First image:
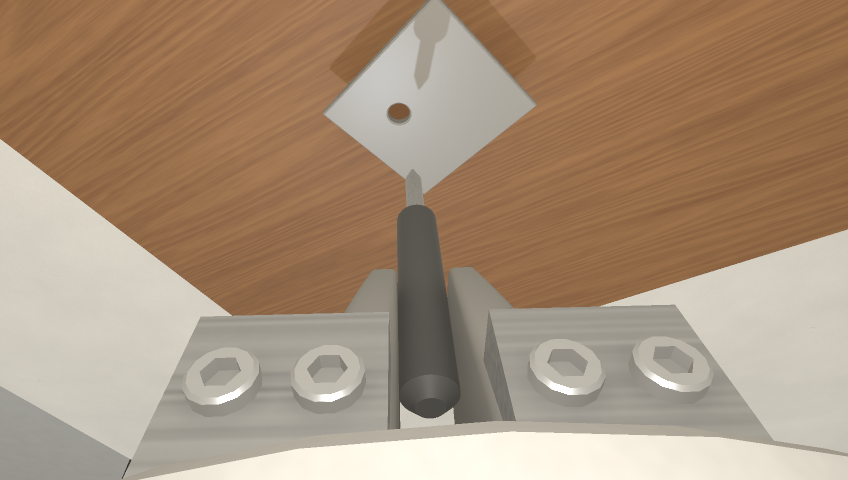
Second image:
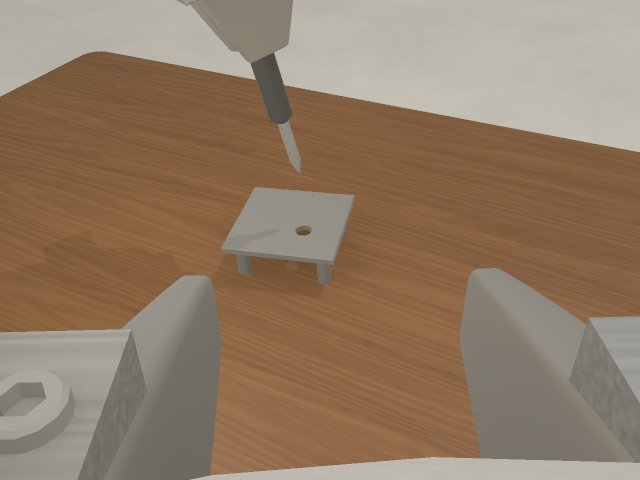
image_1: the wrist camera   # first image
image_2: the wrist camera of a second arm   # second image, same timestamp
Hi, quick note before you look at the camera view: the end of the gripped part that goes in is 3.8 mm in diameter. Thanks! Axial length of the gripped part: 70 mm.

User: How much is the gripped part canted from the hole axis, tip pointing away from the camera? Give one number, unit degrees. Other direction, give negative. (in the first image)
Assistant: 10
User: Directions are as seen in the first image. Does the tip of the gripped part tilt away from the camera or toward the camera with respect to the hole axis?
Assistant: away
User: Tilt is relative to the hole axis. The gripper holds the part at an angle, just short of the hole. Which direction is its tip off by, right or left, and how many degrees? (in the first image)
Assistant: Left, 2 degrees
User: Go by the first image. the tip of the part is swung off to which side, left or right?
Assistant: left
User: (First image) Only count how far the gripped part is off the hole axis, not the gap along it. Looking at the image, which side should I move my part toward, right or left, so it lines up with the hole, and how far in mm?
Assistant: Left, 3.8 mm
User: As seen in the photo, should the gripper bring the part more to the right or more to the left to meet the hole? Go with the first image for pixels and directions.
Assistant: It should bring it more to the left.
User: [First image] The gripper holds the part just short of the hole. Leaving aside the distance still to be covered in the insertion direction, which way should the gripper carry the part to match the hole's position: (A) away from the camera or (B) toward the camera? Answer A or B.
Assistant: B
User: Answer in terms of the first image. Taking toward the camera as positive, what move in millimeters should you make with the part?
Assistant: 2.7 mm
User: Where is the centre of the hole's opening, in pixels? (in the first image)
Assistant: (398, 114)
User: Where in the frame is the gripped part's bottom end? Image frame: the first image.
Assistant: (412, 170)
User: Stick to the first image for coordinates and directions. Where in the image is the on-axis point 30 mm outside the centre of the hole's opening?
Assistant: (396, 178)
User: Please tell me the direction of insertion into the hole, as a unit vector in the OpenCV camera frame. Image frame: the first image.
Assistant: [0.01, -0.69, 0.73]
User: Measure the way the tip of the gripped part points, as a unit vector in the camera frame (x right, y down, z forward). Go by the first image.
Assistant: [-0.02, -0.56, 0.83]
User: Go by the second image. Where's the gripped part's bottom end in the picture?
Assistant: (299, 173)
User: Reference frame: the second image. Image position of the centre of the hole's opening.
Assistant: (303, 229)
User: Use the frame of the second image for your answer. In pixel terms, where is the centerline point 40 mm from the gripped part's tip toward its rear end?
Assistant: (267, 74)
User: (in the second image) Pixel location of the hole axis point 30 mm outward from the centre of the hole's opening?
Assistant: (295, 162)
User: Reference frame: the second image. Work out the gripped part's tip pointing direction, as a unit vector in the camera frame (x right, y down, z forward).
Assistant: [0.23, 0.71, 0.67]
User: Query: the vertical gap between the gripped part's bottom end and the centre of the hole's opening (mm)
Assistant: 22.7 mm
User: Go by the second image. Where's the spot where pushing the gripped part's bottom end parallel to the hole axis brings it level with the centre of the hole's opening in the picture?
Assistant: (304, 222)
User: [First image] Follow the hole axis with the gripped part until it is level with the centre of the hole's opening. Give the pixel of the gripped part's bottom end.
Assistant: (412, 123)
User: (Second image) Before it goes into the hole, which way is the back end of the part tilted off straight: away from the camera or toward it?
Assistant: The back end is tilted 3° toward the camera.
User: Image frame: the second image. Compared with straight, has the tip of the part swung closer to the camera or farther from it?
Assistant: farther
